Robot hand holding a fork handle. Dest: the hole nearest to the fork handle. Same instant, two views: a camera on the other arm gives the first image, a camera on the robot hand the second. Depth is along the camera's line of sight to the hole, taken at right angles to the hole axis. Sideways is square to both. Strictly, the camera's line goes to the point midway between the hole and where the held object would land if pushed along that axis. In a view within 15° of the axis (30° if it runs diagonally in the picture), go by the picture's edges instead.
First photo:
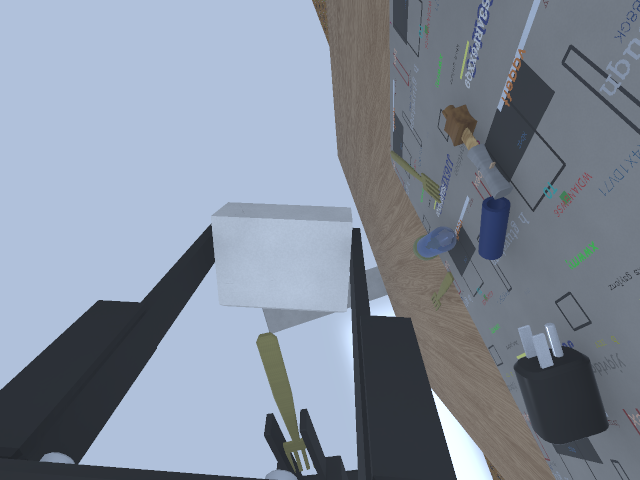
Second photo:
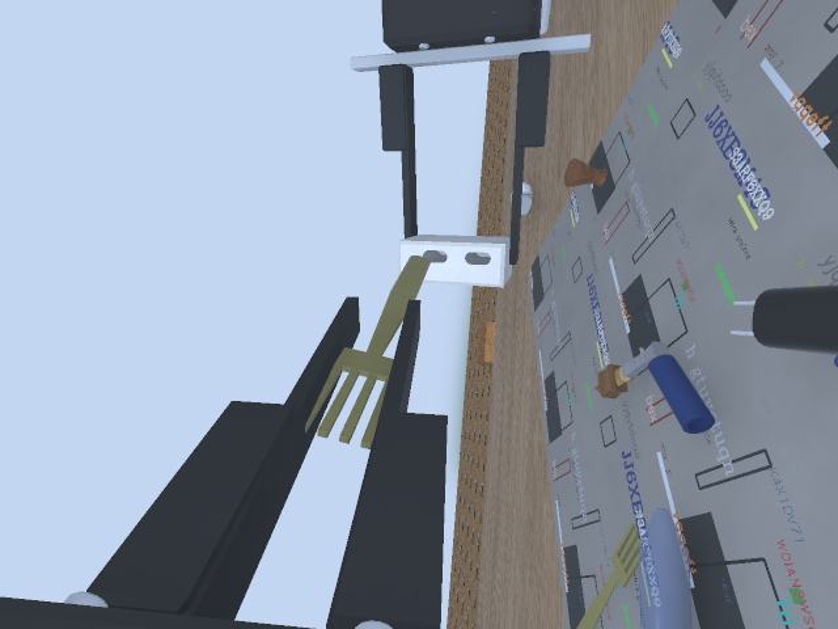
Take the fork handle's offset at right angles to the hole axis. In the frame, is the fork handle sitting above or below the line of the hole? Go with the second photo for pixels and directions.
Above

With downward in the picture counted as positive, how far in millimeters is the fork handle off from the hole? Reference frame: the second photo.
-2.2 mm

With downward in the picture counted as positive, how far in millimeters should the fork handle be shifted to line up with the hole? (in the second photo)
+2.2 mm

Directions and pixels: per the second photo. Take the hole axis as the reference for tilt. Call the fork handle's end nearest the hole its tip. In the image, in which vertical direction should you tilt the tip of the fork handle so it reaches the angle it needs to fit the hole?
Down

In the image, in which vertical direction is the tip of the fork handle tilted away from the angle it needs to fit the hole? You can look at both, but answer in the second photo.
Up

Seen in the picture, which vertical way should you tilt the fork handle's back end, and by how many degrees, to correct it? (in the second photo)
Up, 13°

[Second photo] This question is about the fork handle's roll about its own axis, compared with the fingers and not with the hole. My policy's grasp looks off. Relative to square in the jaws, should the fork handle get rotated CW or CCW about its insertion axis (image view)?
CCW

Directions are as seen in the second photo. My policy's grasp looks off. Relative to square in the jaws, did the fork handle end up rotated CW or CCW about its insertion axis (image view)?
CW

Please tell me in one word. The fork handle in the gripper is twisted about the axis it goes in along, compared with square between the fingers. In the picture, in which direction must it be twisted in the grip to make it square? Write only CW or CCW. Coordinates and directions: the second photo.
CCW

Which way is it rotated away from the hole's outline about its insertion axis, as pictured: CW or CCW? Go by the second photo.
CW

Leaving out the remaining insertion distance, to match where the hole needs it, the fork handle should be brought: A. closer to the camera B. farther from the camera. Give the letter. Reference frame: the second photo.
A

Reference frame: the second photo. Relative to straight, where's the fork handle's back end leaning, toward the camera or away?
It's leaning toward the camera.

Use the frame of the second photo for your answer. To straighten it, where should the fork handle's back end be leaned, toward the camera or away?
It should be leaned away from the camera.

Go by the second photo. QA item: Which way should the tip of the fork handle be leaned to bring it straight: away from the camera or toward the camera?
The tip should be leaned 3° toward the camera.
